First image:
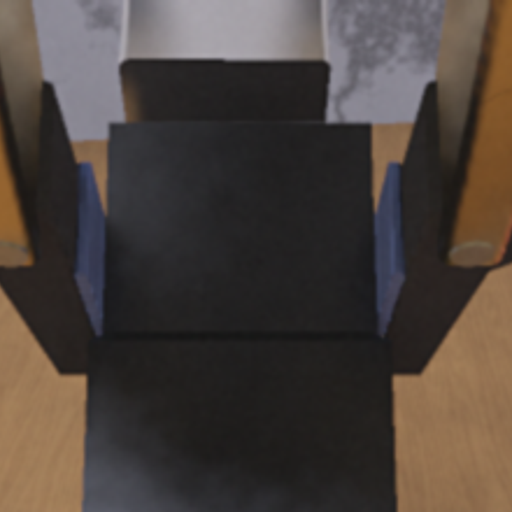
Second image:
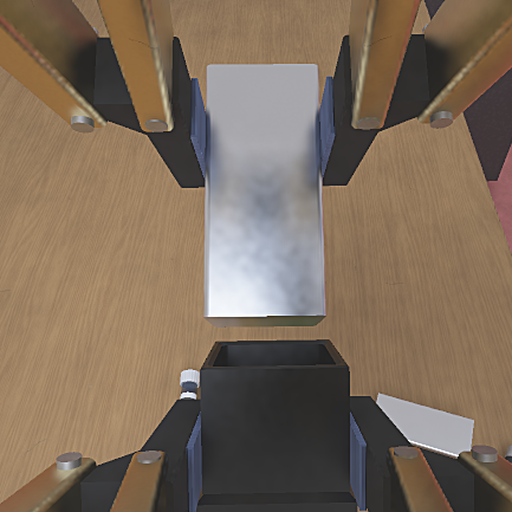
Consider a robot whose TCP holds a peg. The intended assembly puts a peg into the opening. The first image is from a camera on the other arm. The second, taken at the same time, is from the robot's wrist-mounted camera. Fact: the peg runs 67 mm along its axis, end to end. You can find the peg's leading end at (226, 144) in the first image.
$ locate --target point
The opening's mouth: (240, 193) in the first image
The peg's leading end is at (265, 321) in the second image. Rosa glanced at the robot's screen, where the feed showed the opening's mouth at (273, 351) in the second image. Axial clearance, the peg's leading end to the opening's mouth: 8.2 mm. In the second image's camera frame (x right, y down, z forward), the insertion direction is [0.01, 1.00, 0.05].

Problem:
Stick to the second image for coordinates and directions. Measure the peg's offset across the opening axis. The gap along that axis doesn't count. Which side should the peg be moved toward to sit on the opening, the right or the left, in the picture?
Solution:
right

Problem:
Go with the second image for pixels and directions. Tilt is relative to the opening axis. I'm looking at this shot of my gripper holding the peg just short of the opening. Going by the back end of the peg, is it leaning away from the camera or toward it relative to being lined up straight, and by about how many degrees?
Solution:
Away from the camera, 14°

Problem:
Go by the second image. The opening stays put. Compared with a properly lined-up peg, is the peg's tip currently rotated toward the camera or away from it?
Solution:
The tip is rotated 14° toward the camera.

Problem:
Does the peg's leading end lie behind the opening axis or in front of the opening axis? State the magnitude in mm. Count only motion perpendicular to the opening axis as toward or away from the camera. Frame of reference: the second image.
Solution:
In front, 0.1 mm

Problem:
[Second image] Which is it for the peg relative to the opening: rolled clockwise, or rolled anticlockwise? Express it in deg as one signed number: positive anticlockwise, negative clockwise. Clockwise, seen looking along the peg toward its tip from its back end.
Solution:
0
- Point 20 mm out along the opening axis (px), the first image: (240, 77)
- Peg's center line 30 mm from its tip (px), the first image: (227, 13)
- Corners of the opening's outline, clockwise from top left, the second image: (221, 342), (323, 340), (338, 363), (210, 365)
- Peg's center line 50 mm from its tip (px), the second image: (263, 148)
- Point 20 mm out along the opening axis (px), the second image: (272, 278)
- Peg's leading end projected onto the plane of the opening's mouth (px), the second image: (265, 352)
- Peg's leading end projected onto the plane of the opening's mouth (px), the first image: (225, 192)

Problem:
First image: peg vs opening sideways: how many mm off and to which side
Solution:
2.2 mm, left

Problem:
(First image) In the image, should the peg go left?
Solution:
No

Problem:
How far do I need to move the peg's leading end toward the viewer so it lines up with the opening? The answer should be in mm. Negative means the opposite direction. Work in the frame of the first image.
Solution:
-0.1
